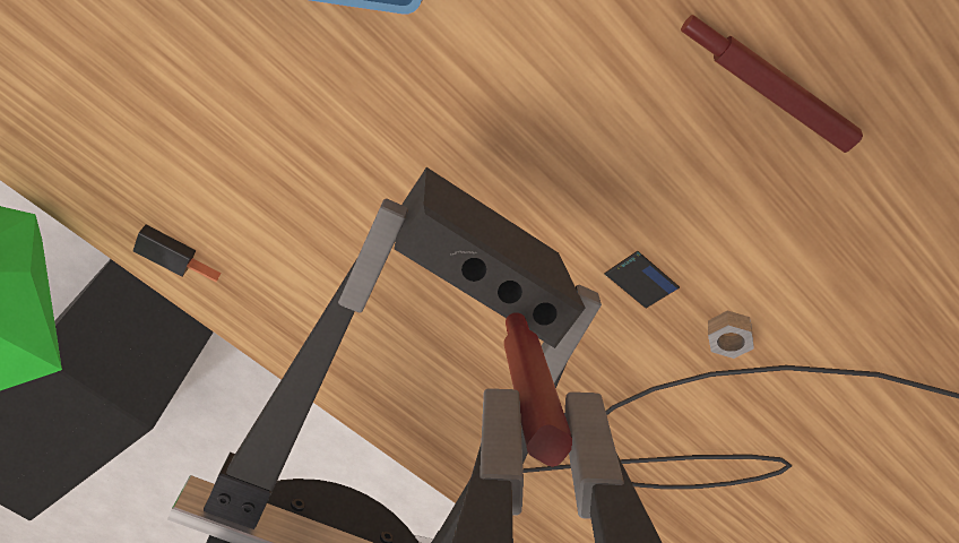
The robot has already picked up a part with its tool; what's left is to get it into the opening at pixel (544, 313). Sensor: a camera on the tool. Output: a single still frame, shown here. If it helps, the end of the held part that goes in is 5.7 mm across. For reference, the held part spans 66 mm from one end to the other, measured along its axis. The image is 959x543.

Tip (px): (515, 322)
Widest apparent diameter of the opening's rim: 24 px
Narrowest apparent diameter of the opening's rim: 22 px
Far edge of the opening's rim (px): (548, 324)
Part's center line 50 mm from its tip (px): (539, 407)
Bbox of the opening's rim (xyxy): [532, 302, 557, 325]
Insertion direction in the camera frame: [-0.05, -0.32, 0.95]
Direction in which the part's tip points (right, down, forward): [-0.05, -0.29, 0.96]
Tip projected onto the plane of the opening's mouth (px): (515, 322)

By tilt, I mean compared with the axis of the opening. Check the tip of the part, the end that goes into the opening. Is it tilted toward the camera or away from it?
Away from it

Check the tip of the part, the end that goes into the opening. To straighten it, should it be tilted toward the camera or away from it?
Toward the camera
